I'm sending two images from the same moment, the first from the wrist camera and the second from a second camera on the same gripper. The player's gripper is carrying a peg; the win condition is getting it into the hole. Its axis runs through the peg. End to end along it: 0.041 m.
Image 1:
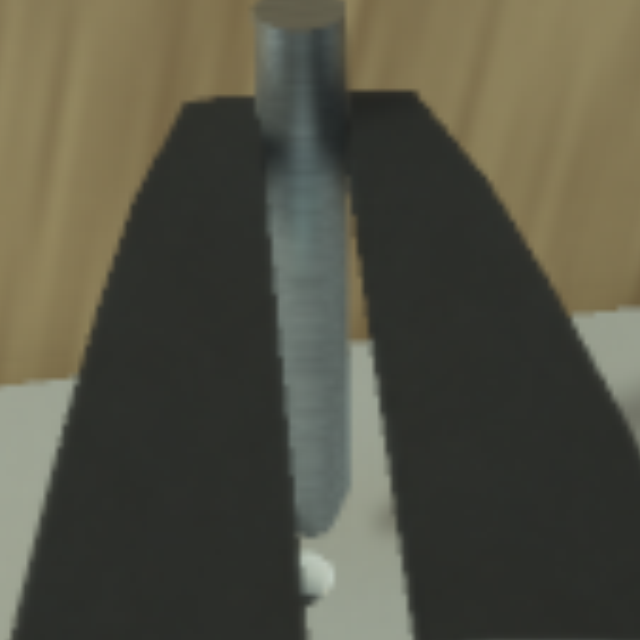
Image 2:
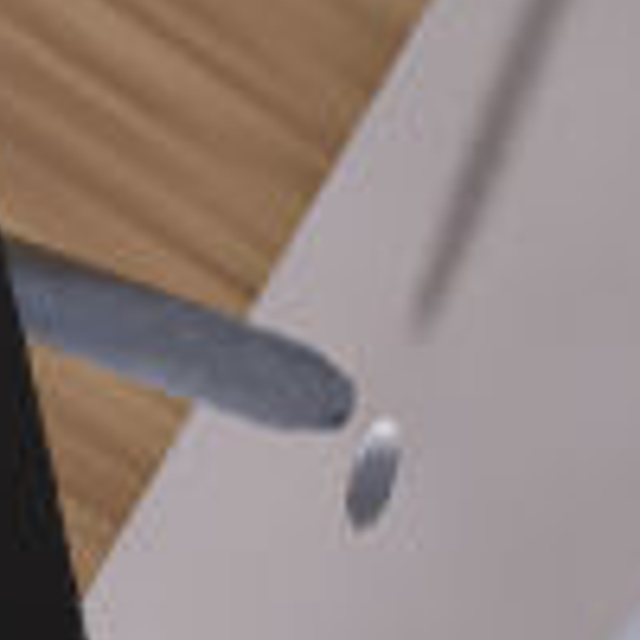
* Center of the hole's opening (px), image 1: (284, 580)
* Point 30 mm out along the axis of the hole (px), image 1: (231, 210)

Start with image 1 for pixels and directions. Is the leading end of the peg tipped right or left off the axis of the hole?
Left

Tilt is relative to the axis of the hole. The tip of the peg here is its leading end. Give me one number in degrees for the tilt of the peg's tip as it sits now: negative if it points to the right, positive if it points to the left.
+5°
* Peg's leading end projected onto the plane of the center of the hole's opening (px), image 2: (384, 419)

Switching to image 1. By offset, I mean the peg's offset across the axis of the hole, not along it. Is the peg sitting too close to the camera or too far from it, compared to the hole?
Too far

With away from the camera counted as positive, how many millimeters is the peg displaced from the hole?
2.6 mm
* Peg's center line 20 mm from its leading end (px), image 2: (49, 298)
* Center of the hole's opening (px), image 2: (372, 474)
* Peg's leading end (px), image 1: (310, 521)
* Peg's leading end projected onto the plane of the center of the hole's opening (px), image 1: (314, 553)
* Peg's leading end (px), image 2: (340, 405)

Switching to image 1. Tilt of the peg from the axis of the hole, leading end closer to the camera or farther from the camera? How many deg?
Farther, 3°

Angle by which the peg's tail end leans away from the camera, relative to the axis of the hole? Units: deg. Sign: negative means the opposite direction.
-3

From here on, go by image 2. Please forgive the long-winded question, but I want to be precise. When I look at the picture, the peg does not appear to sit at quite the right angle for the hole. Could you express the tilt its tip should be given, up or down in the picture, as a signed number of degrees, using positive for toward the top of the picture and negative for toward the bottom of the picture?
+2°

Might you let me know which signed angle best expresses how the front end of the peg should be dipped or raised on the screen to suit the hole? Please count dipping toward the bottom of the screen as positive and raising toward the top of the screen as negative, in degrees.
-2°
